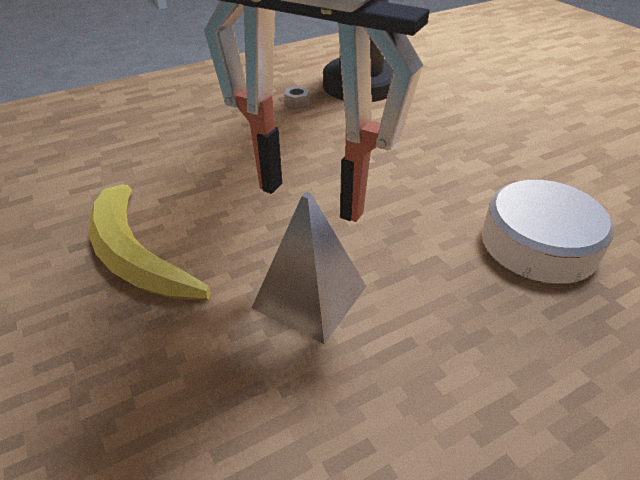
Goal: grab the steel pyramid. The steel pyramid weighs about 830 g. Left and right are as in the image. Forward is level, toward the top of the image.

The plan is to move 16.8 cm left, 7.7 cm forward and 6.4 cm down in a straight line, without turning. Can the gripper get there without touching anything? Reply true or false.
false
